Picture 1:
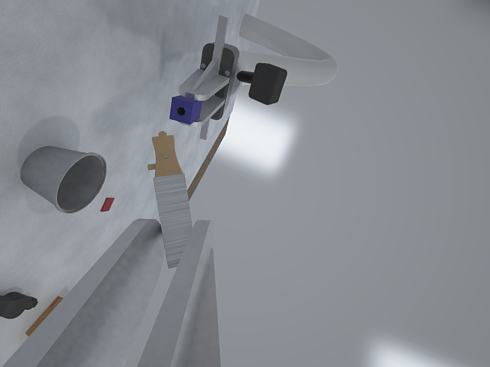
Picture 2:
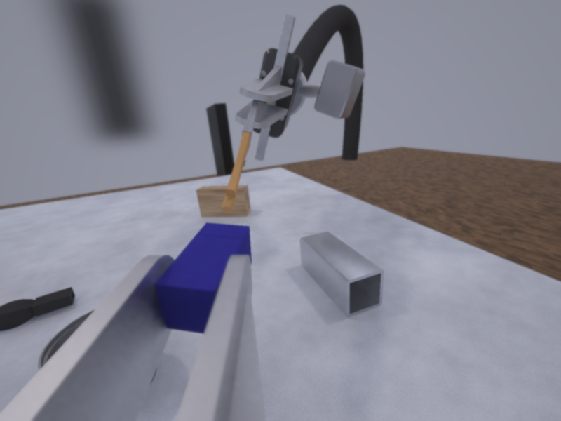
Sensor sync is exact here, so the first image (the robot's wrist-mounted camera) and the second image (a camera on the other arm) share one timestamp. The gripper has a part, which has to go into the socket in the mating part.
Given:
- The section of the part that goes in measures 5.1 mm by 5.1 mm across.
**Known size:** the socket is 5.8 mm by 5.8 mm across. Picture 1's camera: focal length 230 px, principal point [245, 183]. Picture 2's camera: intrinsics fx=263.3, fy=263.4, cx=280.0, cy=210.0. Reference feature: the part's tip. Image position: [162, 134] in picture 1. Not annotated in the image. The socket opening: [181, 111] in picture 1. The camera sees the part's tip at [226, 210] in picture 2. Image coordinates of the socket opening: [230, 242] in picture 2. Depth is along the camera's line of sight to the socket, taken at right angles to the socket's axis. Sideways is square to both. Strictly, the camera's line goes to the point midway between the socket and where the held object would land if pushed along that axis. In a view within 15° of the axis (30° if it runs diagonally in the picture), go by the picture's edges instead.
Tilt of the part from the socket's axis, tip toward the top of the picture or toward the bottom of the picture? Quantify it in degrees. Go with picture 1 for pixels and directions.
19 degrees up
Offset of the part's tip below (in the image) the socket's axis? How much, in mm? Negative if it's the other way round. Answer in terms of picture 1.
+7.1
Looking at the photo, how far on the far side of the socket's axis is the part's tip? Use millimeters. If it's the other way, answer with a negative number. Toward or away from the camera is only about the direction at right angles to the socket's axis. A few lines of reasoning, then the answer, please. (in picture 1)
Picture 1: tip at [162, 134], socket at [181, 111]
Picture 2: tip at [226, 210], socket at [230, 242]
Let g be the gap along the axis, d the offset away from picture 1's camera, and s the offset downward in picture 1
s ≈ 7.1 mm
In picture 1 it looks 16.7 mm out along the axis: 0.32 g + 0.95 d - 0.06 s = 16.7
In picture 2 it looks 11.9 mm out along the axis: 0.62 g - 0.77 d + 0.16 s = 11.9
Solving: g = 28.0 mm, d = 8.6 mm
Answer: +8.6
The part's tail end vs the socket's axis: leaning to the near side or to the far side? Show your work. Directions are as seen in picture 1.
Tip at [162, 134]
50 mm back along its center line: [169, 176]
If it were straight, that would be at [119, 161]
The difference has a component of 26.4 px to the near side
At about 2.05 px/mm, that's 26.4 / 2.05 = 12.9 mm
Its tail end leans asin(12.9 / 50) = 15° that way, so its tip points to the far side
Answer: near side
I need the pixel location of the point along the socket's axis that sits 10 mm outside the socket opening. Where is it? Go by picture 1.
[176, 113]
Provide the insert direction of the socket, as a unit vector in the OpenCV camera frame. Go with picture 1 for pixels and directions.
[0.04, -0.42, 0.91]
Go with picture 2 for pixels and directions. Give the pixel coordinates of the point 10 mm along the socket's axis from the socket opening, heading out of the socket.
[238, 228]
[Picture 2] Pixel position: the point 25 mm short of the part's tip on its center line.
[236, 173]
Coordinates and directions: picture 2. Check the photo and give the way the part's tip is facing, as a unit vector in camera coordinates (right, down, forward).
[-0.08, 0.77, -0.64]
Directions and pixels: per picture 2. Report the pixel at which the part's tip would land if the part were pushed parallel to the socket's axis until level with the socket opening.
[201, 243]
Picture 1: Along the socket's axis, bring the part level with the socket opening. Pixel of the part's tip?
[176, 126]
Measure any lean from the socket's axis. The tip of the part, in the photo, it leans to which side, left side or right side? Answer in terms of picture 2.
right
